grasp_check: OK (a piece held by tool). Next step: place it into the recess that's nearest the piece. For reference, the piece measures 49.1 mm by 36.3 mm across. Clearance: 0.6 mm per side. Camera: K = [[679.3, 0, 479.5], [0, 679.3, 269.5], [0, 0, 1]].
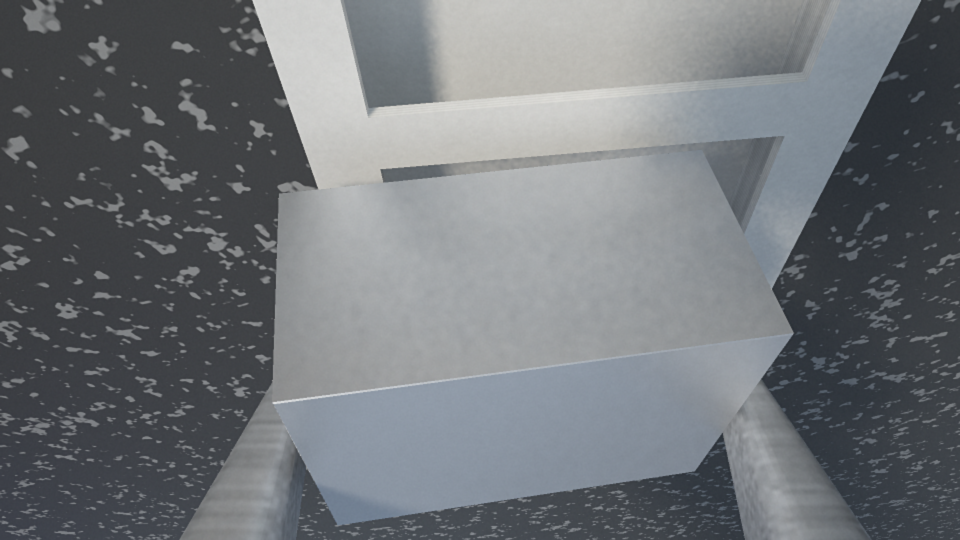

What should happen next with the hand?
Swing the piece's rear end 5 degrees left, pivoting on its leading end. Twist it 3 degrees counterclockwise, as seen from its rear end. Move the piece 11.6 mm right and 5.6 mm to the far side. Then guide it straight in.
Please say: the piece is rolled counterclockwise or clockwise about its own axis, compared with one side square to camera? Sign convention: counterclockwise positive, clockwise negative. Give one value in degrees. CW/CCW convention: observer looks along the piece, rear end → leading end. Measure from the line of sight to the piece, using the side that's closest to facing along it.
-8
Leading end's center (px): (492, 265)
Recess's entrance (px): (573, 246)
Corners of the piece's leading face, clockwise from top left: (278, 192), (701, 149), (640, 316), (332, 355)
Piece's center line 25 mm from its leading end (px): (528, 438)
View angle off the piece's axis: 54 degrees
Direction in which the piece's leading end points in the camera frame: [-0.15, -0.79, 0.59]
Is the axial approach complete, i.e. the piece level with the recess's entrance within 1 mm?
No
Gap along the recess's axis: 5.6 mm
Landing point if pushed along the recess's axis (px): (489, 234)
